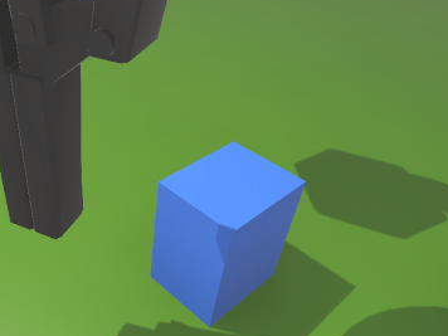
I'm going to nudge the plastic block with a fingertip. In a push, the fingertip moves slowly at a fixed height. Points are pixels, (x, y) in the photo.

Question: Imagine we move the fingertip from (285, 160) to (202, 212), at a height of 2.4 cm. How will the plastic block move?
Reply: It slides, and turns counterclockwise by about 35° (seen from above).
